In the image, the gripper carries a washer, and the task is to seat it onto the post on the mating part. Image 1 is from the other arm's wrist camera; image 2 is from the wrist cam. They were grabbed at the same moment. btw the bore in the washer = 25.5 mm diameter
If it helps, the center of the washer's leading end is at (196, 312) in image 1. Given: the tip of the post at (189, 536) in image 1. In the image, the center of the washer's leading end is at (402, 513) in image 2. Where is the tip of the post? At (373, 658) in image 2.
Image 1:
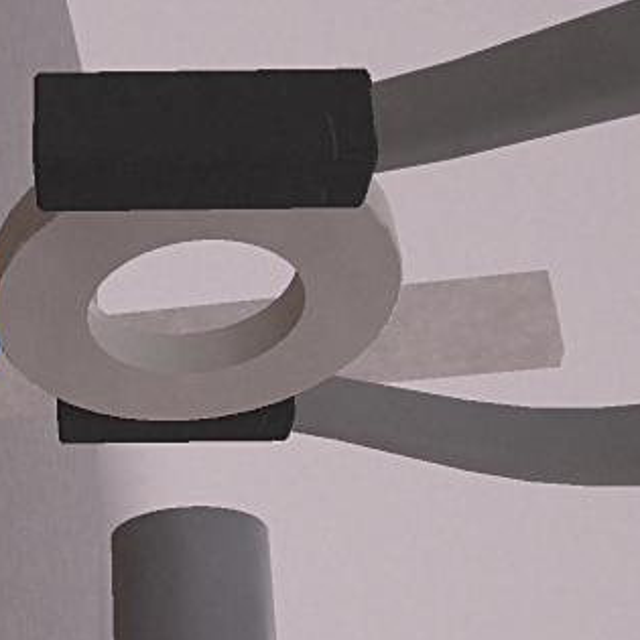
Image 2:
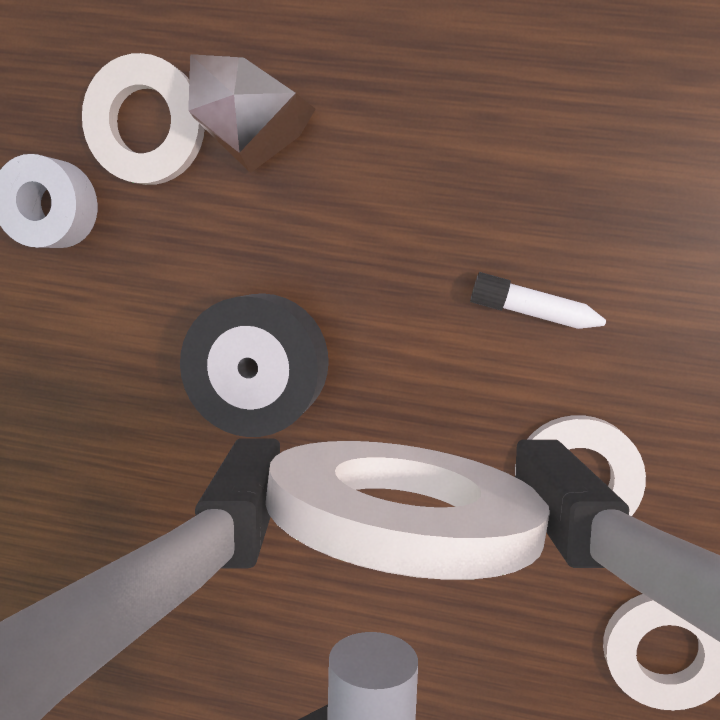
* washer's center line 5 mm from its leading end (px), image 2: (406, 486)
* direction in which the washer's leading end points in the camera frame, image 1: [0.06, 0.89, -0.46]
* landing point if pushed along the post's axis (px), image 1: (209, 549)

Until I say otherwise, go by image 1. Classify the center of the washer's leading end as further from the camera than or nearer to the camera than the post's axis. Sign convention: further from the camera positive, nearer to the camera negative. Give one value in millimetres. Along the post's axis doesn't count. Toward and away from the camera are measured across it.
4.2

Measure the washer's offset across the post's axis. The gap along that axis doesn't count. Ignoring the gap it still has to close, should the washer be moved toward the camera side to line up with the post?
Yes
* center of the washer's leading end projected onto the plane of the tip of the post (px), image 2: (396, 667)

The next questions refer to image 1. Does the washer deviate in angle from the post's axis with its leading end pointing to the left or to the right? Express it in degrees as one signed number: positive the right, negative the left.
3.0
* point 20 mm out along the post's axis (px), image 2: (377, 558)

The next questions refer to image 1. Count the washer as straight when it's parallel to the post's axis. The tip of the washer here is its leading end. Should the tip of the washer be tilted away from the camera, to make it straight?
Yes

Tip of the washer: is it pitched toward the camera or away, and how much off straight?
Toward, 5.7°
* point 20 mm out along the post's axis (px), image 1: (181, 368)
